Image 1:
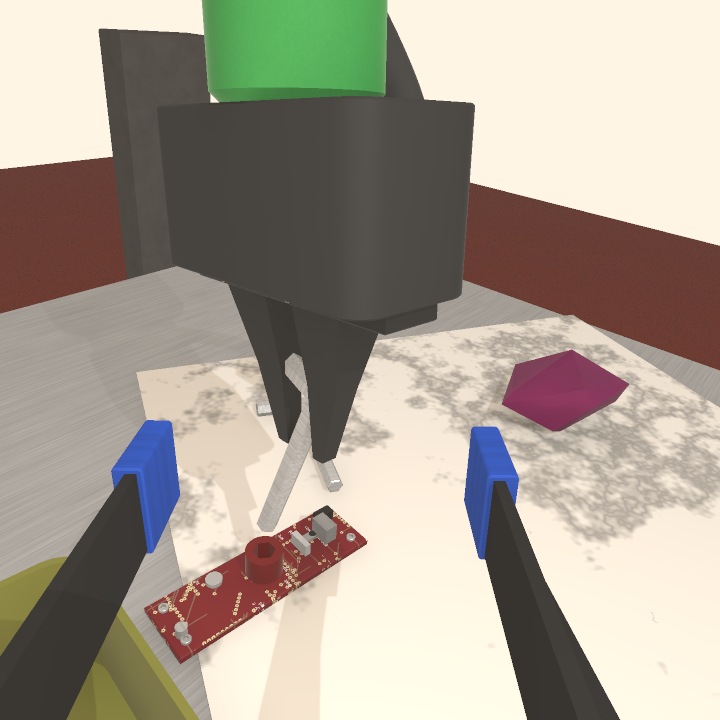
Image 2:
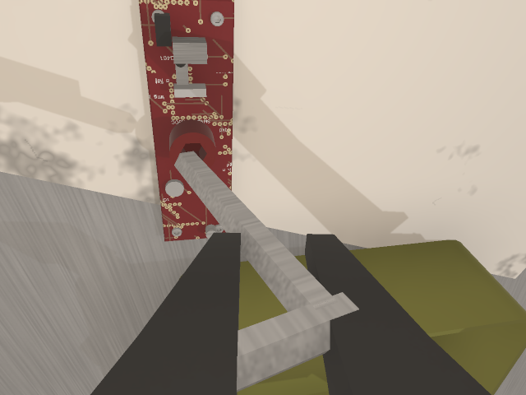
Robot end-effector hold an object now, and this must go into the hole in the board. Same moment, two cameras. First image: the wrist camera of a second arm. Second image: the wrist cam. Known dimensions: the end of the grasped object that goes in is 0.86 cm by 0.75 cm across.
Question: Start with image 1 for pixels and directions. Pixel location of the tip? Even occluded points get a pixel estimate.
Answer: (266, 524)
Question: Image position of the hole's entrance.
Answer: (264, 550)
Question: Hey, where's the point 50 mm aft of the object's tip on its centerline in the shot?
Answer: (299, 445)
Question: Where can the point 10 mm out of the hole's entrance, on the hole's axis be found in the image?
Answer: (264, 532)
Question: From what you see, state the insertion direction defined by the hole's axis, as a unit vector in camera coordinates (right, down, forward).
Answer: [-0.08, 0.87, 0.49]
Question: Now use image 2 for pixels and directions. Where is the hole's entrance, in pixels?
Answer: (193, 154)
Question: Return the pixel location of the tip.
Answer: (187, 162)
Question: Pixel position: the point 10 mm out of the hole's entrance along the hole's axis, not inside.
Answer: (194, 168)
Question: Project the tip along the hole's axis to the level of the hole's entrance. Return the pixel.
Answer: (185, 147)
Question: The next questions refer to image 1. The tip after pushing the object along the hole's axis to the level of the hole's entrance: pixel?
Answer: (266, 543)
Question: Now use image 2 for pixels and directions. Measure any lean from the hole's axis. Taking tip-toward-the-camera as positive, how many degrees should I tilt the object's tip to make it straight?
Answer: 5 degrees
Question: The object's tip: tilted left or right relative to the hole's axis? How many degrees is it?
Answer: left, 16 deg
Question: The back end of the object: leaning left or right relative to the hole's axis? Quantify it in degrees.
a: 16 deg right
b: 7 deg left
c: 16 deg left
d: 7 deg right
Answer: a
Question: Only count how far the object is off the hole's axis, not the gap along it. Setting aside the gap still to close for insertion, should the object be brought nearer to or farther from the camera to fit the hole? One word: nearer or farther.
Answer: farther
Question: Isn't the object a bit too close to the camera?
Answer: Yes
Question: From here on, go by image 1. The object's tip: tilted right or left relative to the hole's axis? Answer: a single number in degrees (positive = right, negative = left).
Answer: -14
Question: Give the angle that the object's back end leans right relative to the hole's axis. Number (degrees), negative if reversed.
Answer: 14
